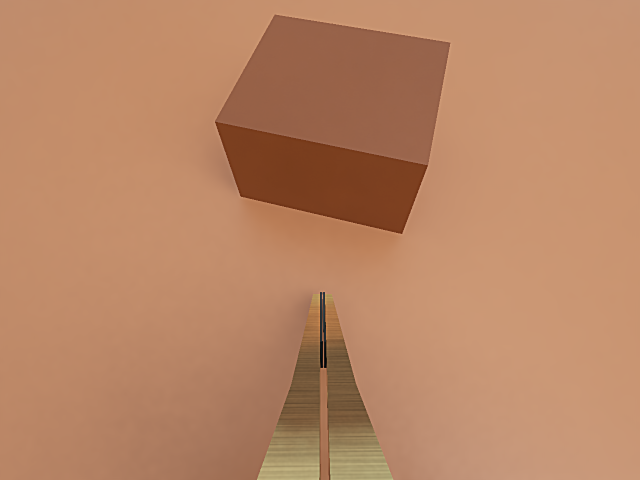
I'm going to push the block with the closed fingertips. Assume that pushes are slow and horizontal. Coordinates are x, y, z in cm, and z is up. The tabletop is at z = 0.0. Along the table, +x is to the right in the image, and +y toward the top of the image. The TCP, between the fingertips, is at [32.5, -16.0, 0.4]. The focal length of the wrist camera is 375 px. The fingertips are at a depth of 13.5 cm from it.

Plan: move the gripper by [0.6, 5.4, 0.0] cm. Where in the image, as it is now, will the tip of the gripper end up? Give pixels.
[336, 182]

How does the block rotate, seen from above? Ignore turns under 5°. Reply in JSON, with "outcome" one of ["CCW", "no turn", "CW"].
{"outcome": "no turn"}

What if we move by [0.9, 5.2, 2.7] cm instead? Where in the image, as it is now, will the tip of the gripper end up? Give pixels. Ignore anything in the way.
[346, 141]

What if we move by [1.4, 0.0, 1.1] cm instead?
[365, 292]

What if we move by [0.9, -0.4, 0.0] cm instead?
[347, 315]

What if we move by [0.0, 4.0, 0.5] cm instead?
[322, 203]
